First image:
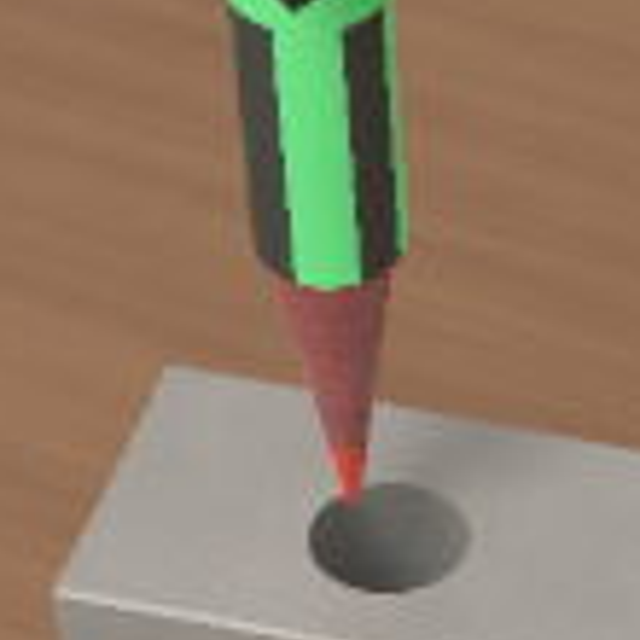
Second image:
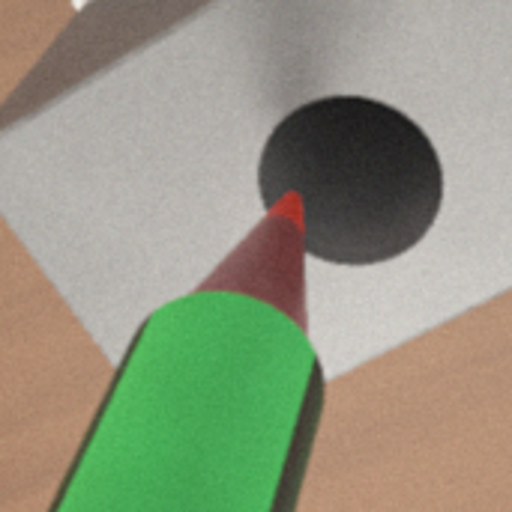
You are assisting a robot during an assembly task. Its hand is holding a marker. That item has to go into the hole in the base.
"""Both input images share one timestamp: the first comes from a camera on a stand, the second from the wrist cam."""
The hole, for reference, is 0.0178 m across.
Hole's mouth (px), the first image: [389, 537]
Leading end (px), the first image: [352, 497]
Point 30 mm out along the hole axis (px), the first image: [372, 324]
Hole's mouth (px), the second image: [349, 182]
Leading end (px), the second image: [292, 199]
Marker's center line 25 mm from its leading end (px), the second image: [247, 320]
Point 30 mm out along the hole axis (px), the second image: [304, 326]
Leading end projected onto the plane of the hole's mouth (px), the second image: [297, 186]
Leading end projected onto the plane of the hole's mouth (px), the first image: [354, 517]
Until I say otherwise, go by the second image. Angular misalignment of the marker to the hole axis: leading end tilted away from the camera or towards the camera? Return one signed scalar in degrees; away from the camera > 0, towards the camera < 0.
0
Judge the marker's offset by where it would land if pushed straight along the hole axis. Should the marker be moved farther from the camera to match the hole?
No
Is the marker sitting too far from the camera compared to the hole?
Yes
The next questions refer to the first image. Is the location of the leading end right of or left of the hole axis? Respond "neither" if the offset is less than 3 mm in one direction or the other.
Left
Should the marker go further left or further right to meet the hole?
right
